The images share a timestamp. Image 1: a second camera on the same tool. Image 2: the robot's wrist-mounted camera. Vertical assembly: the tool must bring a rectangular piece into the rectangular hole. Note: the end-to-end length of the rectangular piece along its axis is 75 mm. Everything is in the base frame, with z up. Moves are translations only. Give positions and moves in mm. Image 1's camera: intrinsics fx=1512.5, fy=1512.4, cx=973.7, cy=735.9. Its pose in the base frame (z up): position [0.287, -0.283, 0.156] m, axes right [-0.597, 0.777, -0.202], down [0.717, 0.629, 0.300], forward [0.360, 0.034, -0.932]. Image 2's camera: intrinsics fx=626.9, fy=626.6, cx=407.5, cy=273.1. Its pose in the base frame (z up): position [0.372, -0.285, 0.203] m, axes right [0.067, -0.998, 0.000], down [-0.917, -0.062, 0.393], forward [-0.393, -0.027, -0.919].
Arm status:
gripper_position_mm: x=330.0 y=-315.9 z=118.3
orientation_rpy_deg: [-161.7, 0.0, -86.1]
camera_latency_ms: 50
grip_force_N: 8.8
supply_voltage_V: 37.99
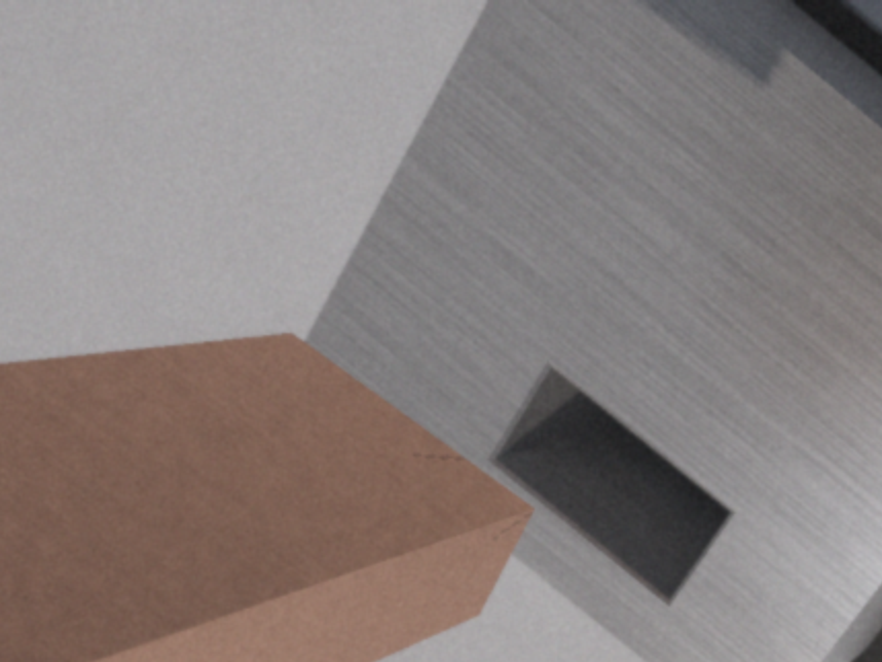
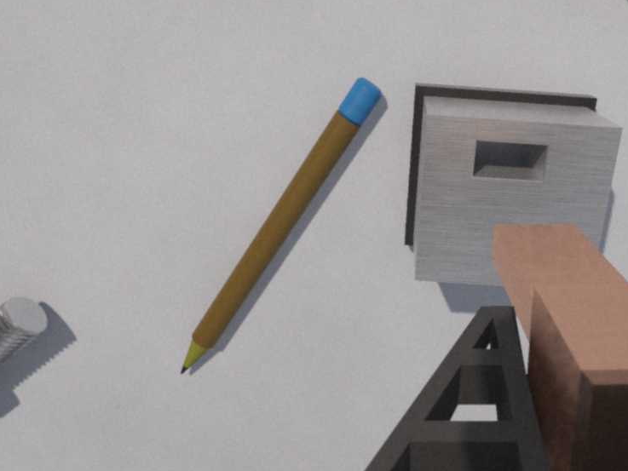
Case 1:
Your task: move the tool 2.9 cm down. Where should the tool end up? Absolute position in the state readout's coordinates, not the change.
x=330.0 y=-315.9 z=89.3
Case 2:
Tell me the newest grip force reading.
8.8 N
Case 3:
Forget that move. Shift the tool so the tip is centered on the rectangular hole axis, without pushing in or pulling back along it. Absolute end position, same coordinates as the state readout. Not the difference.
x=338.1 y=-315.9 z=118.3
